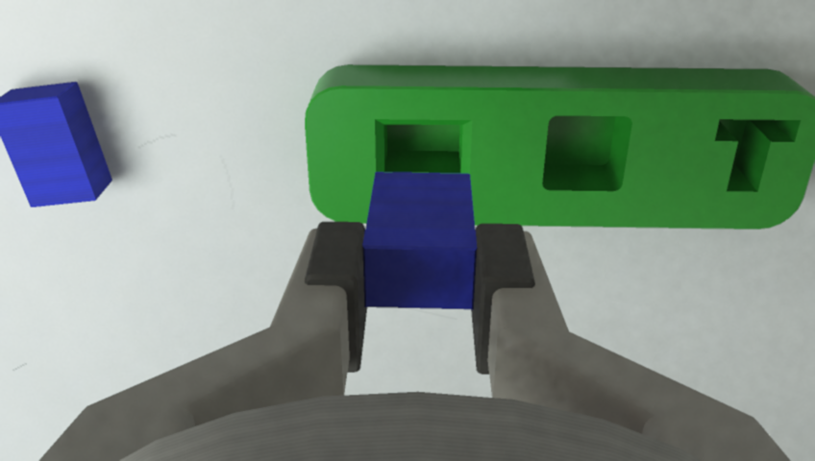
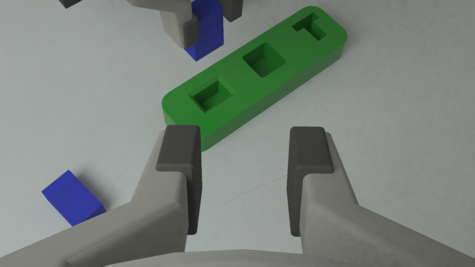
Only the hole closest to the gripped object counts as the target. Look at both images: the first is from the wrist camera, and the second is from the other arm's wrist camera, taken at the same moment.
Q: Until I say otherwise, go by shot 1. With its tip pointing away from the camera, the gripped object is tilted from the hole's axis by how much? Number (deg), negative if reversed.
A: +1

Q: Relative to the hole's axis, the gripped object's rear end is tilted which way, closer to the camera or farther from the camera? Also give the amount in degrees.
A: closer, 1 deg

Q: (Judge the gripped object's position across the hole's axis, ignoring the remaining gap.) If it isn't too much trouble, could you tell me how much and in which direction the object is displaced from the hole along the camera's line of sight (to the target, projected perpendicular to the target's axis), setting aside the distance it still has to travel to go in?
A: 5.9 mm toward the camera

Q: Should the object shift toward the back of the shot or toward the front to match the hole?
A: Toward the back

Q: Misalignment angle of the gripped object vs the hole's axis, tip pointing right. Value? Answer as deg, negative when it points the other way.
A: 0
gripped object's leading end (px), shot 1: (422, 199)
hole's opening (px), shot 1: (423, 152)
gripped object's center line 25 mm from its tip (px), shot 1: (419, 272)
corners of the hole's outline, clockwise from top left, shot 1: (383, 127), (463, 128), (461, 176), (384, 175)
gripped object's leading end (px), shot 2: (203, 46)
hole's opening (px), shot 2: (211, 93)
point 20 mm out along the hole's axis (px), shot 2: (211, 71)
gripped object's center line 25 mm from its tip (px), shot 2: (200, 11)
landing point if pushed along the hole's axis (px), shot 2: (205, 86)
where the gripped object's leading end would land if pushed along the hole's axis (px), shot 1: (423, 127)
